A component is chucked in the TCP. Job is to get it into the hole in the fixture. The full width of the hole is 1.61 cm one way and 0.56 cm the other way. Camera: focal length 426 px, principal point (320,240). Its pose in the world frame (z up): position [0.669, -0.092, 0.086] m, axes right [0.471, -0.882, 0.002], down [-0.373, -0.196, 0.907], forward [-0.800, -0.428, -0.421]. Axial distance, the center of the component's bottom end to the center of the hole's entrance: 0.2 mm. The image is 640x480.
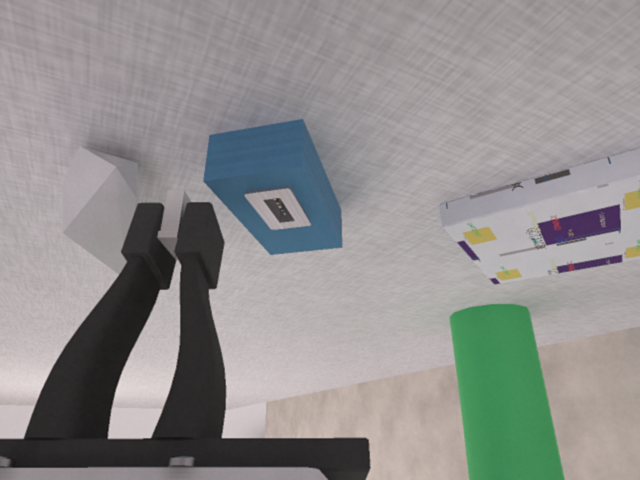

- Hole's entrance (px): (279,211)
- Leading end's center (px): (184,202)
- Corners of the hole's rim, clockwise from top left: (262,199), (280,197), (295,221), (279,222)
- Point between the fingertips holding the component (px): (183,223)
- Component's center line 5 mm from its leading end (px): (182,216)
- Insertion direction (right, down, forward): [0.00, -0.91, 0.42]
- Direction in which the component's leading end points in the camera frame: [0.00, -0.91, 0.42]
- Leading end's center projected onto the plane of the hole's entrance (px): (184,201)
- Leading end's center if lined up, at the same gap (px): (279,211)
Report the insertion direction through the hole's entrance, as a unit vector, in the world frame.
[0.00, 0.00, -1.00]
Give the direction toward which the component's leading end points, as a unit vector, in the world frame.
[0.00, 0.00, -1.00]
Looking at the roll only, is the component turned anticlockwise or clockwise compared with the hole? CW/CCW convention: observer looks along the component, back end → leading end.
Clockwise
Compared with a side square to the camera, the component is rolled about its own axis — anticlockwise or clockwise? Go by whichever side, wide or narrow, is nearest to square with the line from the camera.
Anticlockwise
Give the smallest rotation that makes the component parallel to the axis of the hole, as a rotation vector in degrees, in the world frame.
[0, 0, 0]
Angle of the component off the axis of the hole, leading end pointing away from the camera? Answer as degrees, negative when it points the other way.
0
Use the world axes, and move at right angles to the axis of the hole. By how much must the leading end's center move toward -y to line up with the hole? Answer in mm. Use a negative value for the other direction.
28.9
